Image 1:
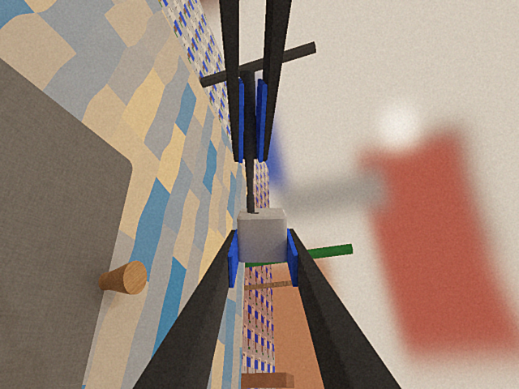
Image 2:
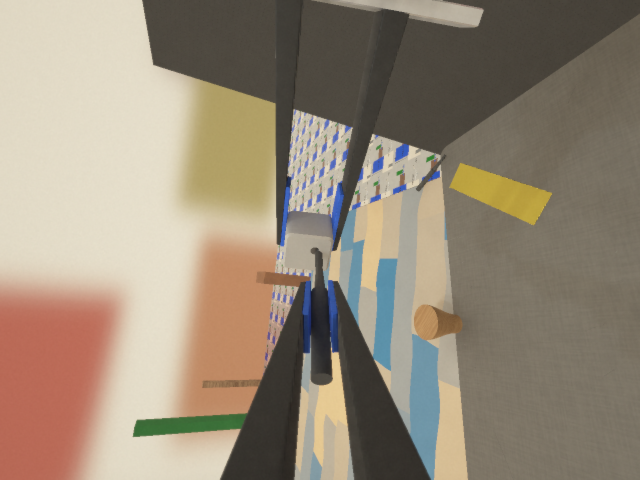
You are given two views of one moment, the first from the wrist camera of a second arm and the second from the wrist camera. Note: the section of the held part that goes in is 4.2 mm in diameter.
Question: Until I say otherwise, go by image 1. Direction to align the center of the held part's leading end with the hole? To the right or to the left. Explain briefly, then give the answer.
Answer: Tip at (250, 212), hole at (254, 213)
Gap along the axis ≈ 0.1 mm
Pushed straight in, it lands at (250, 212)
Its miss has a component of 4.2 px to the left
Scale that way ≈ 1.88 px/mm
Offset = 4.2 / 1.88 = 2.2 mm
Answer: right
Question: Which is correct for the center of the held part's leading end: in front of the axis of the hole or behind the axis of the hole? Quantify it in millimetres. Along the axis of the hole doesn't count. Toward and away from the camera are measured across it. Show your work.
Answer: Image 1: tip at (250, 212), hole at (254, 213)
Image 2: tip at (318, 254), hole at (314, 250)
Let g be the gap along the axis, d the offset away from image 1's camera, and s the offset to the right in image 1
s ≈ -2.2 mm
In image 1 it looks 0.5 mm out along the axis: 0.98 g + 0.21 d = 0.5
In image 2 it looks 1.7 mm out along the axis: 0.62 g + 0.78 d - 0.08 s = 1.7
Solving: g = 0.1 mm, d = 1.9 mm
Answer: 1.9 mm behind
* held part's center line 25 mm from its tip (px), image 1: (249, 165)
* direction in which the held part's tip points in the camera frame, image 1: [0.02, 0.99, 0.14]
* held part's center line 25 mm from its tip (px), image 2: (319, 287)
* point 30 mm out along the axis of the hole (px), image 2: (315, 291)
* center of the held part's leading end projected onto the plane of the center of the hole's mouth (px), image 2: (318, 253)
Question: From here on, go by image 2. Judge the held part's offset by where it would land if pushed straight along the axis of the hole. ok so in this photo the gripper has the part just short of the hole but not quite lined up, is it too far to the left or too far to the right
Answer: too far to the right
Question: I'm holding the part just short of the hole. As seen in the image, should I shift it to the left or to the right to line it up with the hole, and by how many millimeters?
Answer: To the left, 2.0 mm
